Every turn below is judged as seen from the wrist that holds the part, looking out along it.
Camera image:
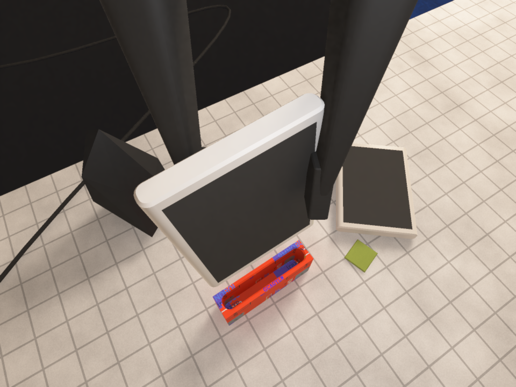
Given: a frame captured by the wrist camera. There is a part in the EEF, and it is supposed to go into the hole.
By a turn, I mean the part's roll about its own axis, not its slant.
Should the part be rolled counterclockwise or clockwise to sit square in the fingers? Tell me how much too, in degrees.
32° clockwise
